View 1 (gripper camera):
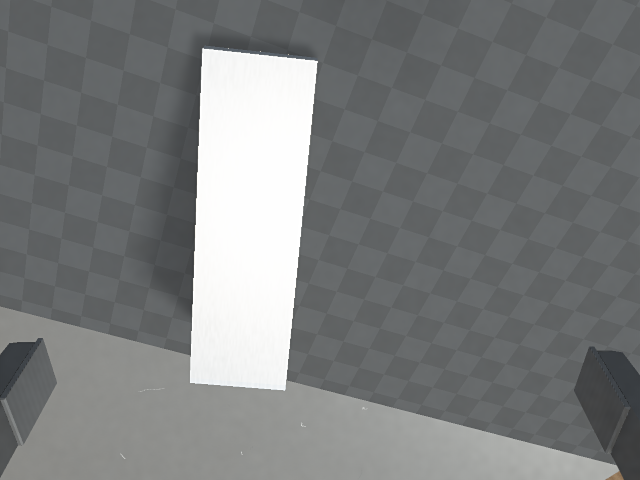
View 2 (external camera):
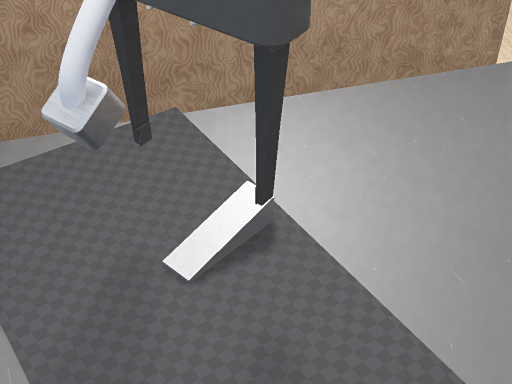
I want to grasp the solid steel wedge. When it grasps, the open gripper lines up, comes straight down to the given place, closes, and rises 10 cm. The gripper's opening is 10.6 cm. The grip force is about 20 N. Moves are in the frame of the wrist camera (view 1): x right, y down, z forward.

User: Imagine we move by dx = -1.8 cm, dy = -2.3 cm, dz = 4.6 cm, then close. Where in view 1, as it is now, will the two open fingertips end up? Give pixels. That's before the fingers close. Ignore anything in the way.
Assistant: [63, 245] and [441, 251]

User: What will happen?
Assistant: It's held firmly, and lifts cleanly.
